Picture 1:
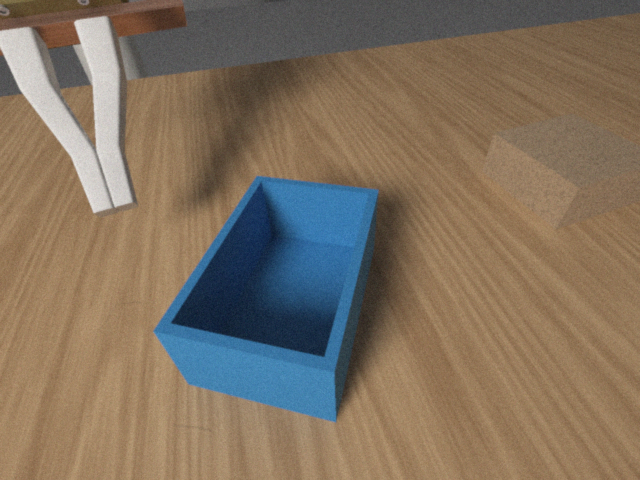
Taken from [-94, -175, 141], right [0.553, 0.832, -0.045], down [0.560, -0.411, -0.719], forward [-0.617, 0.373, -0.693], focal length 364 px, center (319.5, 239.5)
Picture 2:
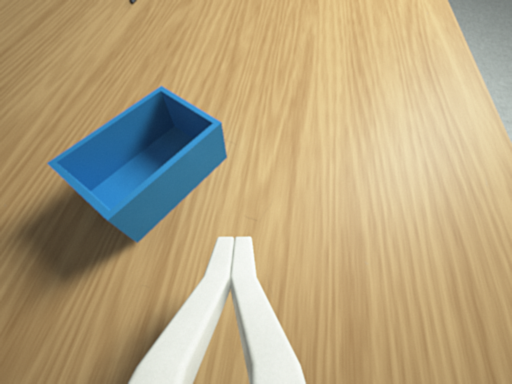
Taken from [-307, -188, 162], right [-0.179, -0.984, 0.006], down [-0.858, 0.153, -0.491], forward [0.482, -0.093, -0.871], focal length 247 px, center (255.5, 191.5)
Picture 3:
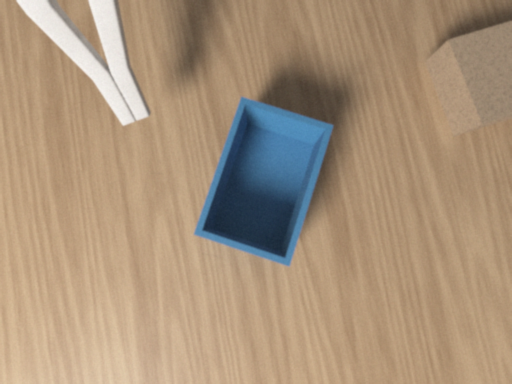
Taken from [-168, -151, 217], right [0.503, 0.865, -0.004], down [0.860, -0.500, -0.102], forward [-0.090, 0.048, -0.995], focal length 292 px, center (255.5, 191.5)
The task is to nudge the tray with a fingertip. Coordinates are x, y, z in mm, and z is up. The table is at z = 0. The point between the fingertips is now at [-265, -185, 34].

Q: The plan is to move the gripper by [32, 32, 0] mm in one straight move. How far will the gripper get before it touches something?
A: All the way

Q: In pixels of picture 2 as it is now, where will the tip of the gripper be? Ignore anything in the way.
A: [172, 201]

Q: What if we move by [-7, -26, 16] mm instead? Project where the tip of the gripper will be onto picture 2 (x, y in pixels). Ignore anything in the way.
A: [288, 240]
